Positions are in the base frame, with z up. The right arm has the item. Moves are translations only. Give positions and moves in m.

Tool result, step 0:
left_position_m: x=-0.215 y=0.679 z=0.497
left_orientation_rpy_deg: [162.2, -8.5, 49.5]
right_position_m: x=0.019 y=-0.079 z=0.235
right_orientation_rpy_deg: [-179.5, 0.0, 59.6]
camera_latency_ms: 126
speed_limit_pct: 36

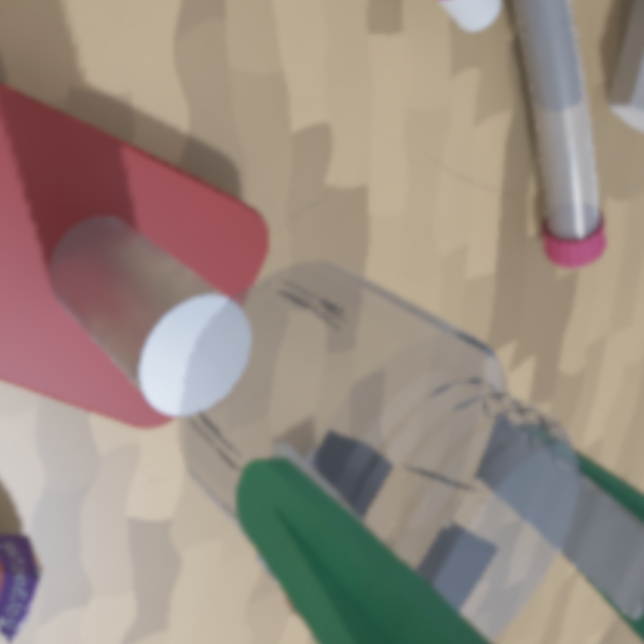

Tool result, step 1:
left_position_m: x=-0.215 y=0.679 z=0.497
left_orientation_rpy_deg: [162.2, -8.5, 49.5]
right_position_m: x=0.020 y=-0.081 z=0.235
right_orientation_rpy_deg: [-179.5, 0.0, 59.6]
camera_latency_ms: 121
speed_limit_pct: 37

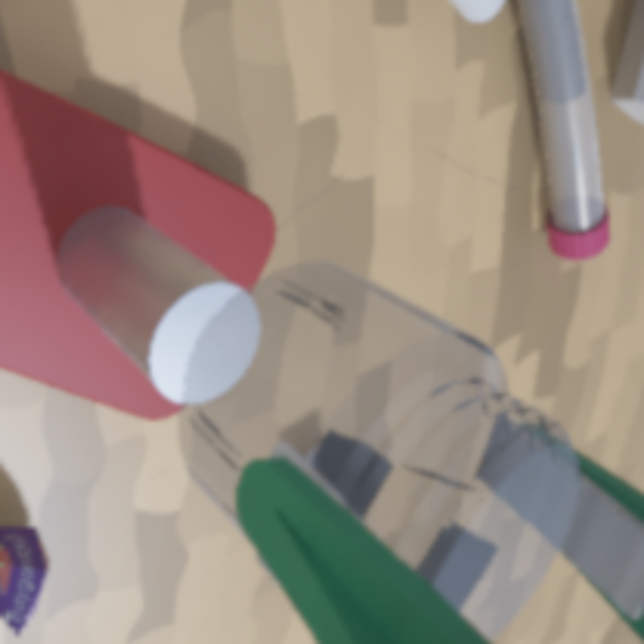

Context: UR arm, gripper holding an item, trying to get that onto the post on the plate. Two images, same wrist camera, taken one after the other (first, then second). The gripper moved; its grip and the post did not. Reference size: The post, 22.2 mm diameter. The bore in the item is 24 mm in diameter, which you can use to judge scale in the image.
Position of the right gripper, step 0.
x=0.019 y=-0.079 z=0.235

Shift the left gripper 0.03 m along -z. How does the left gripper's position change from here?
x=0.000 y=0.000 z=-0.030

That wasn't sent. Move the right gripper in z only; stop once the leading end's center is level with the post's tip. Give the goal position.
x=0.020 y=-0.081 z=0.215
